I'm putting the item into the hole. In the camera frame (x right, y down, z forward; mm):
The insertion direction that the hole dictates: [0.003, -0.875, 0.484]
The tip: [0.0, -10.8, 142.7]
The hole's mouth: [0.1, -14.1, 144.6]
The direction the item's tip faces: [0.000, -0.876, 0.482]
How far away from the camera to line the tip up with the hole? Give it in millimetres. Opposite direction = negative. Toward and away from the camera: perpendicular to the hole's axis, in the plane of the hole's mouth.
0.1
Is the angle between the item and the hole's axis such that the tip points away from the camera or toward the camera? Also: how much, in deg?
0°
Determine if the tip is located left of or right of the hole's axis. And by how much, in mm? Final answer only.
0.1 mm left
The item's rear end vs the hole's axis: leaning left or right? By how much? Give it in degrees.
0°
